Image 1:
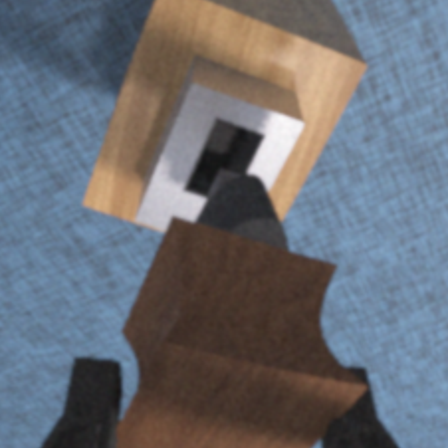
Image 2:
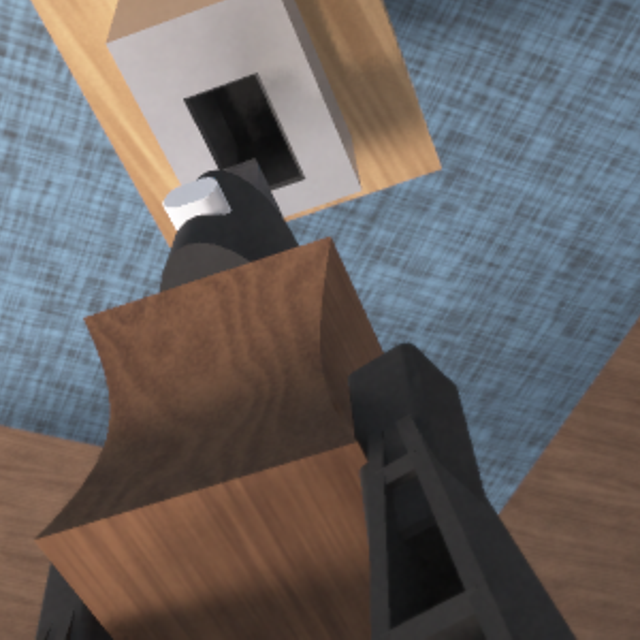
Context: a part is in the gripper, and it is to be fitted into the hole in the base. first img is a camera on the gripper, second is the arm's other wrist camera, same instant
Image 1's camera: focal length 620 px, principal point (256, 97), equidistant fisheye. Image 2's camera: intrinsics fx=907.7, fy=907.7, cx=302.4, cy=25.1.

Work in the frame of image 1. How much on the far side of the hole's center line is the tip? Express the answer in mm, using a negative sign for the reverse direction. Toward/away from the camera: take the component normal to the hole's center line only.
-1.1

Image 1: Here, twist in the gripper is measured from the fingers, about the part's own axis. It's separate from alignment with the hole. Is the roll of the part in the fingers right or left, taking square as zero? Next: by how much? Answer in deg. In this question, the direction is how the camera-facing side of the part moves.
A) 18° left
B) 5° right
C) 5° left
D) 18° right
D

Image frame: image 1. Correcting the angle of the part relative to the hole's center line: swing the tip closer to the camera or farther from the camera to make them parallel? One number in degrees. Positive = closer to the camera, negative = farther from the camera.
0

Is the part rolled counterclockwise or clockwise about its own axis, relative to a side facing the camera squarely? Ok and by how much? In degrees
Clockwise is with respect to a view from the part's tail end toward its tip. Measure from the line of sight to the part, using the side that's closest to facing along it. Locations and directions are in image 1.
clockwise, 23°
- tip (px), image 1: (222, 189)
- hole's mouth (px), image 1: (223, 163)
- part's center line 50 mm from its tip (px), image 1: (226, 358)
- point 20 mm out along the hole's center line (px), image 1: (223, 211)
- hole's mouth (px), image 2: (246, 140)
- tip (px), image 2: (252, 188)
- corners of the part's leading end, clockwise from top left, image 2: (225, 168), (255, 158), (279, 208), (249, 218)
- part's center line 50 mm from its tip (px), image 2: (255, 465)
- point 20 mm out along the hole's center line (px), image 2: (247, 213)
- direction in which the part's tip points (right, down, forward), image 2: [-0.06, -0.44, 0.90]
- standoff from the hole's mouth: 13.0 mm
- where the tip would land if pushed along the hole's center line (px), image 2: (251, 143)
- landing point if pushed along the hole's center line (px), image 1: (222, 160)

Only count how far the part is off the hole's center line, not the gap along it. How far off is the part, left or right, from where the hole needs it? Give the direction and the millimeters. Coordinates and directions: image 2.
0.9 mm right

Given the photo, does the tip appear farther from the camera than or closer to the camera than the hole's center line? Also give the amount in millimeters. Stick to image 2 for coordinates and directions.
farther, 0.6 mm
